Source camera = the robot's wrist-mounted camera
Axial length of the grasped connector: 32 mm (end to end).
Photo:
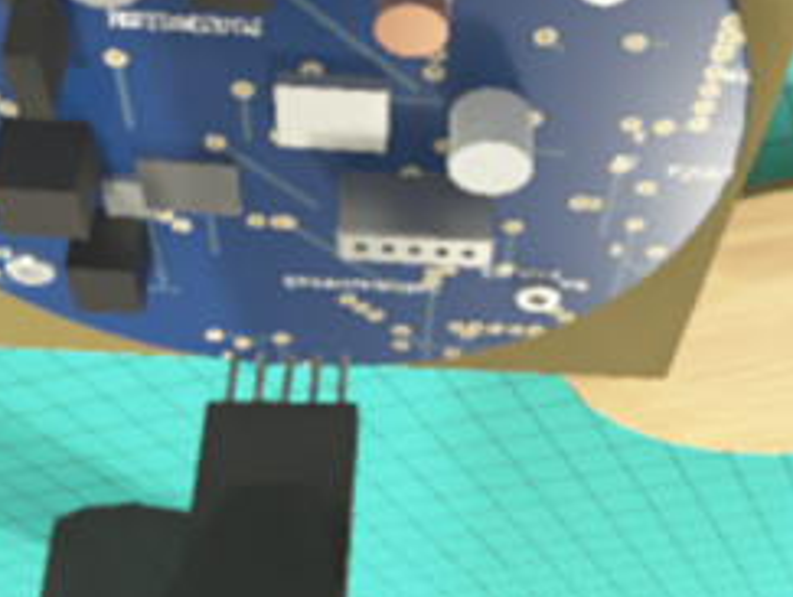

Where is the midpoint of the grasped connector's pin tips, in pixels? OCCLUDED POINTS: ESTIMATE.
(290, 355)

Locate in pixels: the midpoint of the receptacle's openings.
(414, 251)

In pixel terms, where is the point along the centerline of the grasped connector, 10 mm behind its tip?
(280, 444)

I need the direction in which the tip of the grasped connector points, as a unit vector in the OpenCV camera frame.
[0.00, -0.80, 0.60]

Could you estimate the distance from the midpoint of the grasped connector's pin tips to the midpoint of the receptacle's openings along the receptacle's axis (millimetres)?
9 mm

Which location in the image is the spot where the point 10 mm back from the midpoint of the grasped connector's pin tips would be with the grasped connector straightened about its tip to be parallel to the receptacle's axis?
(281, 451)

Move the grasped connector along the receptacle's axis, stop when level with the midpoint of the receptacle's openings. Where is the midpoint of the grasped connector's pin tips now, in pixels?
(297, 275)

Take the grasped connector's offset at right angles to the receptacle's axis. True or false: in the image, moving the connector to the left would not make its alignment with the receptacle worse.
False

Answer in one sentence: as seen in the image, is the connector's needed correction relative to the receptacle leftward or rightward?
Its needed correction is rightward.

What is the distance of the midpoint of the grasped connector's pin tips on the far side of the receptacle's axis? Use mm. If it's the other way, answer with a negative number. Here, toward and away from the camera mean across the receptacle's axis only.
+6

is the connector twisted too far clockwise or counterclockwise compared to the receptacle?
counterclockwise

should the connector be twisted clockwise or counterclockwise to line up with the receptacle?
clockwise

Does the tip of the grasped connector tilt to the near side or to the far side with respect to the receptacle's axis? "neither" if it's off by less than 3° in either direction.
far side

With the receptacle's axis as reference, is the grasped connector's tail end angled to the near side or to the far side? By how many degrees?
near side, 6.9°

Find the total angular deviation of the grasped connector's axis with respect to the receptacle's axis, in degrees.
6.9°
